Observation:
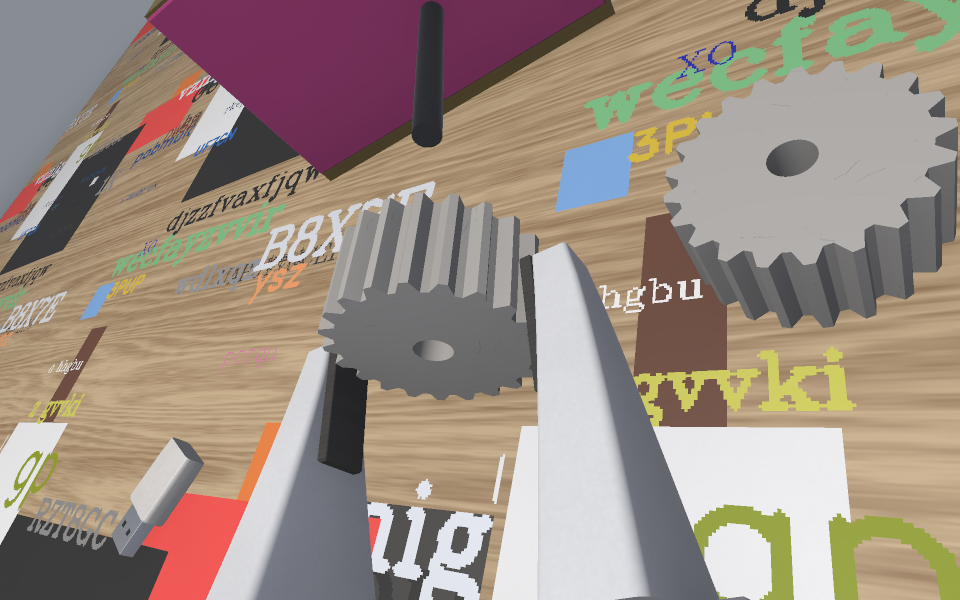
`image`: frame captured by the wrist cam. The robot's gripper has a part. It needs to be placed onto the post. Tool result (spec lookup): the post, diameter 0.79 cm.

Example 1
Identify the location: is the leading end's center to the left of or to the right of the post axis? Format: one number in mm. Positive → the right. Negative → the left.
4.8
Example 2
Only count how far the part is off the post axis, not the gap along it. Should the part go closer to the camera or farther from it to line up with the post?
Closer
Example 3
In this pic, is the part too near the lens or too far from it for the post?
Too far
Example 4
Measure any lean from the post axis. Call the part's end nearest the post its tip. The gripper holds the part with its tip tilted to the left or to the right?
The tip is tilted to the right.
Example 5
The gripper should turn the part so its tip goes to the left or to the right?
So the tip goes to the left.
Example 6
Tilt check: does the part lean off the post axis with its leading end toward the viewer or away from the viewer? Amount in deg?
toward, 3 deg
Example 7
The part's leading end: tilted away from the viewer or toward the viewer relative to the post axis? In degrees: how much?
toward, 3 deg
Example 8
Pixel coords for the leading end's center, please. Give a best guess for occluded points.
(444, 266)
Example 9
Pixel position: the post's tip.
(427, 135)
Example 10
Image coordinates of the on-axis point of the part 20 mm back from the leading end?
(433, 345)
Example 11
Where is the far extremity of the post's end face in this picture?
(427, 147)
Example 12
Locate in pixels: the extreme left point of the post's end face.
(411, 134)
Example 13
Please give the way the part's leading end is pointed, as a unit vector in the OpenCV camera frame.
[0.07, -0.81, 0.58]
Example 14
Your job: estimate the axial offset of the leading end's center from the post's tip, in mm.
40.7 mm
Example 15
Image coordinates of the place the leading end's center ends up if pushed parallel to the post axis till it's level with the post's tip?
(445, 147)
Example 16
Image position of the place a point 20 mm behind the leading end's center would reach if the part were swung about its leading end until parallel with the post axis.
(443, 344)
